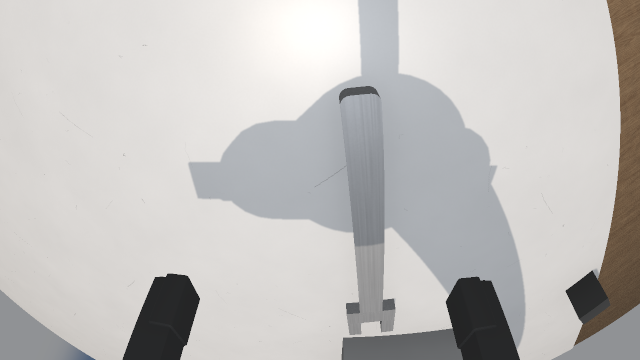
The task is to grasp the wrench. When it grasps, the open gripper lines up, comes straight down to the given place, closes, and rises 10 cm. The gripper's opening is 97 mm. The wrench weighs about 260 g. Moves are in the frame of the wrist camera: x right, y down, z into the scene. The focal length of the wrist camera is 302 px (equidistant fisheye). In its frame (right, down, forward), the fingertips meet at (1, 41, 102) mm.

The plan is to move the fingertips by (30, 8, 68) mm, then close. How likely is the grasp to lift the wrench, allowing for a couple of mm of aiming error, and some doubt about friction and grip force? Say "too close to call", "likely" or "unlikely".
likely
